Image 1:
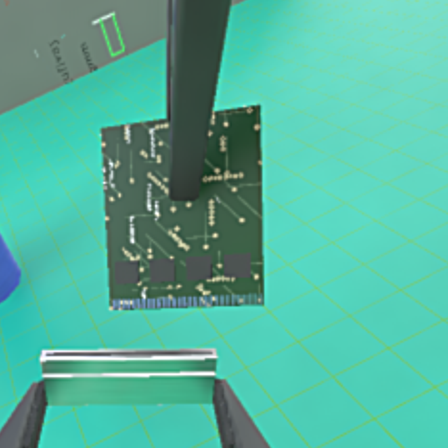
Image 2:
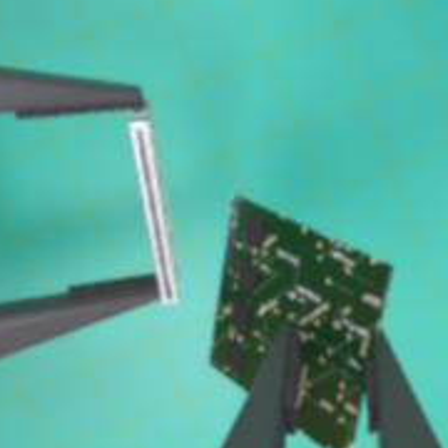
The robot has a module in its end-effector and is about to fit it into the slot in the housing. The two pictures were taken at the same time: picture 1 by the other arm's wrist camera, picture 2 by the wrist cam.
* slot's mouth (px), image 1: [128, 353]
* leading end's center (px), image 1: [184, 307]
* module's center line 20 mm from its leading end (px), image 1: [182, 253]
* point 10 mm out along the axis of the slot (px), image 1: [128, 331]
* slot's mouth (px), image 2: [155, 220]
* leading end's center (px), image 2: [221, 282]
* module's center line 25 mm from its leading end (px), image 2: [268, 310]
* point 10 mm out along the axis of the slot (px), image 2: [154, 234]
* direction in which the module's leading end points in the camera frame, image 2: [-0.71, -0.36, 0.61]
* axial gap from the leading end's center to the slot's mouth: 7.2 mm
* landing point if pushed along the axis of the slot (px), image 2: [221, 271]
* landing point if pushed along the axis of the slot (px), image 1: [183, 323]

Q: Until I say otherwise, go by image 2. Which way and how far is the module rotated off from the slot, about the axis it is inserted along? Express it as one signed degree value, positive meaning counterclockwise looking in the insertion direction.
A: -18°

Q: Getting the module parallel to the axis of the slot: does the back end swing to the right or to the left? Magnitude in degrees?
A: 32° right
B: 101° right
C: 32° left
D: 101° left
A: C

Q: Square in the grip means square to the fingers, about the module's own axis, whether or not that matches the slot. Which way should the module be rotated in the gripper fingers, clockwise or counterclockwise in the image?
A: Counterclockwise

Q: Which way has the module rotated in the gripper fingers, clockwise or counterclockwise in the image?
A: Clockwise

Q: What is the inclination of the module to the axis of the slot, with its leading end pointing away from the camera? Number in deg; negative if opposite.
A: +8

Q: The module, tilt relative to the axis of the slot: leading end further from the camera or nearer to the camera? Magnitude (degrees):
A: 8° further

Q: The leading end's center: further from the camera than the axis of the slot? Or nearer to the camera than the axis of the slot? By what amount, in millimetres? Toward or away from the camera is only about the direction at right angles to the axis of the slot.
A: 17.8 mm further

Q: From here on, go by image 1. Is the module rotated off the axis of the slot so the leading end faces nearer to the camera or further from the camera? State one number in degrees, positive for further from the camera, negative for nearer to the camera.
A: -33

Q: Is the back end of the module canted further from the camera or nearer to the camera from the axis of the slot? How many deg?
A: 33° further
